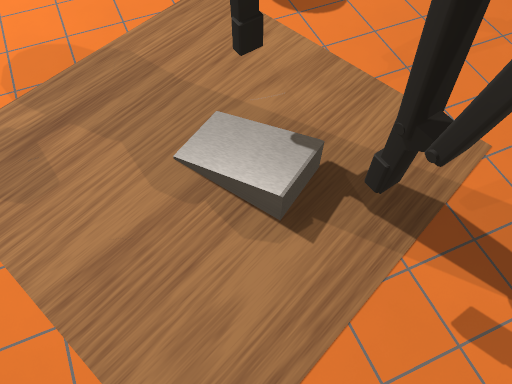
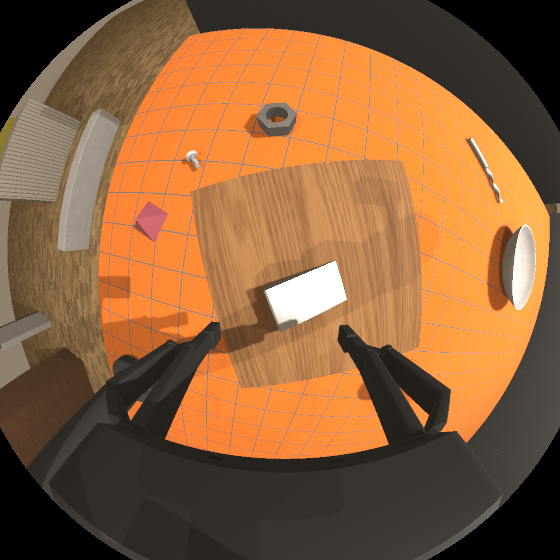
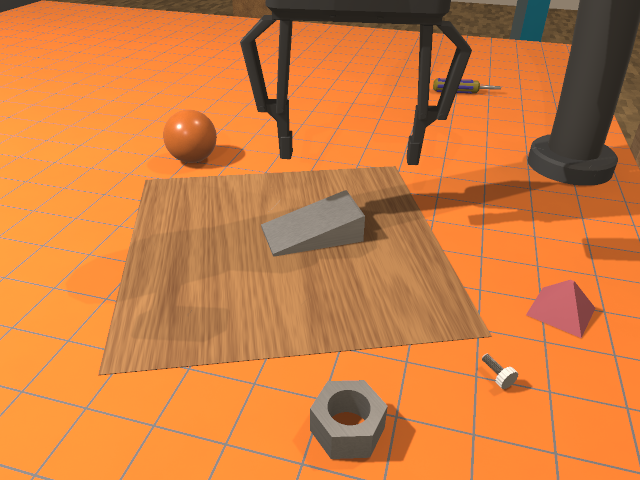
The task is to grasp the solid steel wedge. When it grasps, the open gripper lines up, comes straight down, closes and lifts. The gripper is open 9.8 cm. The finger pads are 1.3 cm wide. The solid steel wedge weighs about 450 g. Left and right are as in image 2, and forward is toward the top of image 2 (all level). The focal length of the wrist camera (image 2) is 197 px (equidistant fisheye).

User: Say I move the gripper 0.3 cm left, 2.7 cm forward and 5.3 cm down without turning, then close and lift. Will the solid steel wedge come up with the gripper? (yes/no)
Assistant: no
